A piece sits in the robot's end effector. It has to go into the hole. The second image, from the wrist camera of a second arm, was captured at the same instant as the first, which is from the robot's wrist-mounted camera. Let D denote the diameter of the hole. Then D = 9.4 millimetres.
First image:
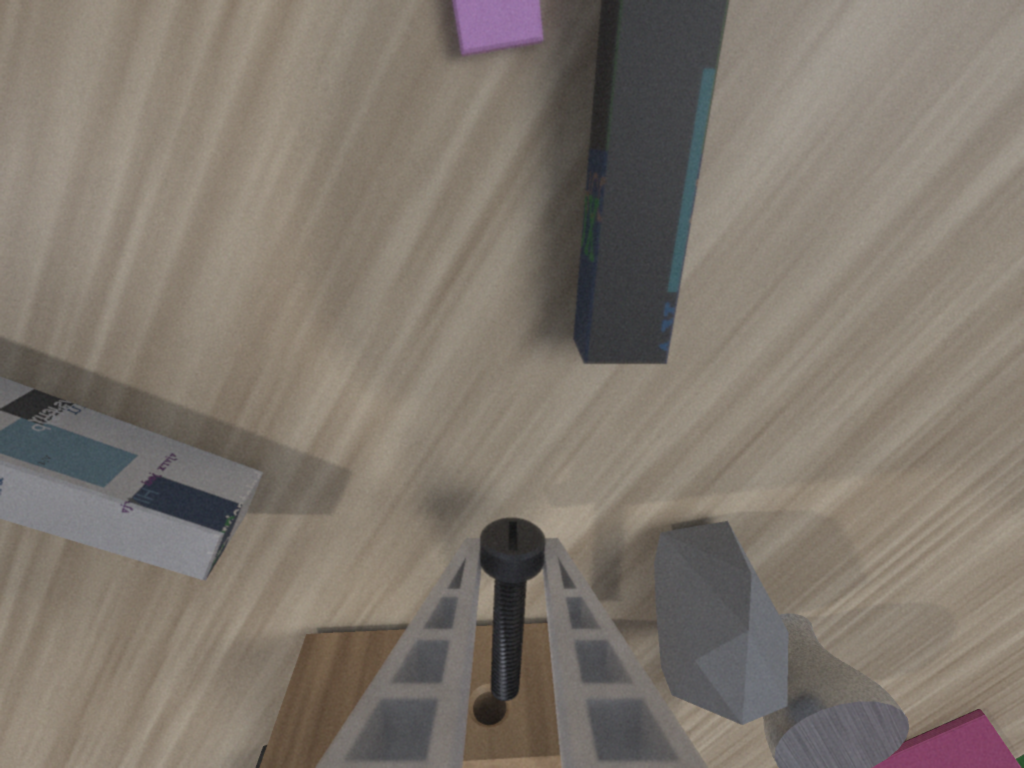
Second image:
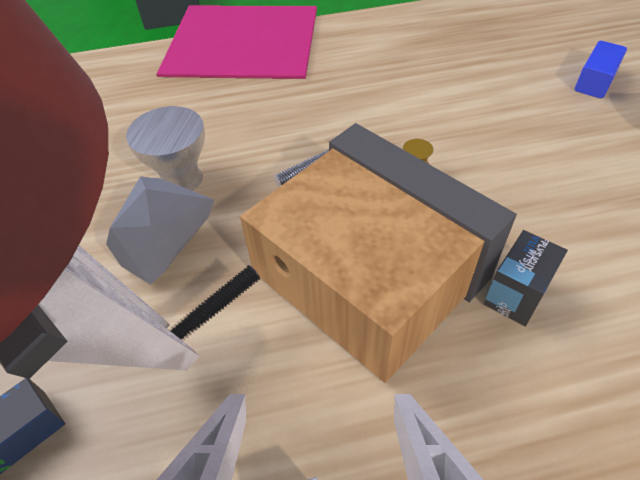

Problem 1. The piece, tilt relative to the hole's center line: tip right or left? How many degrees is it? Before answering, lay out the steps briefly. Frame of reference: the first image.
Tip at (504, 688)
30 mm back along its center line: (509, 601)
If it were straight, that would be at (504, 609)
The difference has a component of 5.7 px right
At about 4.11 px/mm, that's 5.7 / 4.11 = 1.4 mm
Its tail end leans asin(1.4 / 30) = 3° that way, so its tip points left
Answer: 3° left

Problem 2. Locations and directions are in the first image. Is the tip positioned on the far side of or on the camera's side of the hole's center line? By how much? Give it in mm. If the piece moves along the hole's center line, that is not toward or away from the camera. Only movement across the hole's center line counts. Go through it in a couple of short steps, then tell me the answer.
The first image: tip at (504, 688), hole at (489, 704)
The second image: tip at (254, 272), hole at (280, 266)
Let g be the gap along the axis, d the offset away from the first image's camera, and s the offset to the right in the first image
s ≈ 4.3 mm
In the first image it looks 3.5 mm out along the axis: 0.53 g + 0.85 d - 0.02 s = 3.5
In the second image it looks 9.6 mm out along the axis: 0.94 g + 0.3 d + 0.18 s = 9.6
Solving: g = 10.0 mm, d = -2.0 mm
Answer: 2.0 mm to the camera's side

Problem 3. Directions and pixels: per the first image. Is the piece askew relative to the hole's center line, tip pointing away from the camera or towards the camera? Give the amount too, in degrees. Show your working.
If it were straight, the piece would be seen about 33° from end-on
It's seen about 38° from end-on
Its tail end leans 38 - 33 = 5° away from the camera, so its tip points towards the camera
Answer: 5° towards
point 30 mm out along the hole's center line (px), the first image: (487, 630)
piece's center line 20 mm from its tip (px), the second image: (215, 303)
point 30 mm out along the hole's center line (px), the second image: (223, 312)
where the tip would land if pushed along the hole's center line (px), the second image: (272, 257)
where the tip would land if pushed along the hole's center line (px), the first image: (505, 711)

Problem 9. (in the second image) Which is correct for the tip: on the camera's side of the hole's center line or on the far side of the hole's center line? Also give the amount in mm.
0.5 mm to the far side
